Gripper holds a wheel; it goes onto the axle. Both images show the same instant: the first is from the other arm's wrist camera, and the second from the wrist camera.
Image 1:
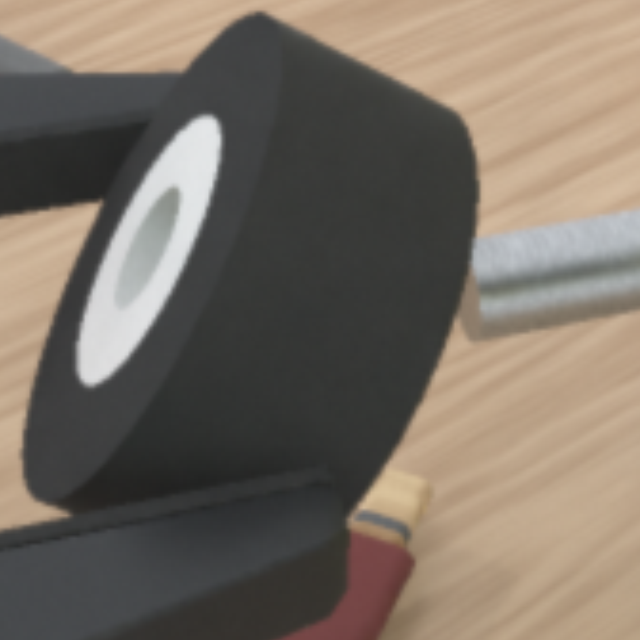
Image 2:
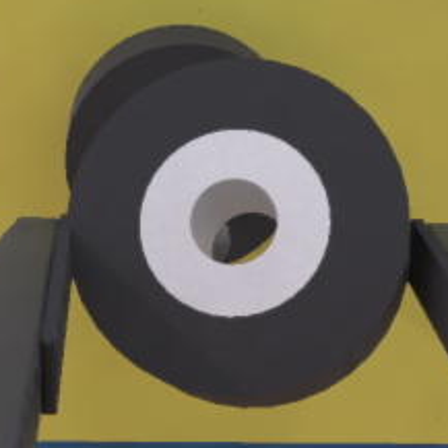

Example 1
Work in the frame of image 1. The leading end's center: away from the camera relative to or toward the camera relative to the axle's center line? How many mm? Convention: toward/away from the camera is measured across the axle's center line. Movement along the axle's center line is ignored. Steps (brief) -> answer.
Image 1: leading end at (343, 335), axle at (465, 292)
Image 2: leading end at (251, 250), axle at (198, 241)
Let g be the gap along the axis, d the offset away from image 1's camera, and s the offset downward in image 1
s ≈ 1.8 mm
In image 1 it looks 10.8 mm out along the axis: 0.97 g + 0.26 d = 10.8
In image 2 it looks 6.8 mm across the axis (right is positive): -0.84 d + 0.54 s = 6.8
Solving: g = 13.0 mm, d = -6.9 mm
Answer: toward, 6.9 mm
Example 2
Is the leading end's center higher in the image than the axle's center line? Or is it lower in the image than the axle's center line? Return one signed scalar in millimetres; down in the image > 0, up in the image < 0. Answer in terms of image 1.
1.8
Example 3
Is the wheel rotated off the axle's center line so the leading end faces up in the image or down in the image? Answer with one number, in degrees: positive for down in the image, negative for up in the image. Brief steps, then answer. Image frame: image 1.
Leading end at (343, 335)
10 mm back along its center line: (241, 289)
If it were straight, that would be at (227, 358)
The difference has a component of 64.4 px up in the image
At about 12.23 px/mm, that's 64.4 / 12.23 = 5.3 mm
Its rear end leans asin(5.3 / 10) = 32° that way, so its leading end points down in the image
Answer: 32
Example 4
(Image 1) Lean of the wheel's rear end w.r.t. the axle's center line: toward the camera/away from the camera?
toward
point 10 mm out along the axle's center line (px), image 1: (358, 312)
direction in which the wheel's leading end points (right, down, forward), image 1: [0.82, 0.44, 0.36]
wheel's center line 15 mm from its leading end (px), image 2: (237, 227)
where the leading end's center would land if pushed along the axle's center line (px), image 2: (242, 219)
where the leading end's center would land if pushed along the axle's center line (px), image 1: (489, 308)
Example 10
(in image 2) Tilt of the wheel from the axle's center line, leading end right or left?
right
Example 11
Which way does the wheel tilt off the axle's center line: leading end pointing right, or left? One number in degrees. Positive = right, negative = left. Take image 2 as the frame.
5
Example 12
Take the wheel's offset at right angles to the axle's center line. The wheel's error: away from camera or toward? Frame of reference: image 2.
Toward the camera.
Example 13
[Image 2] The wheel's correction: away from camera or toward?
Away from the camera.
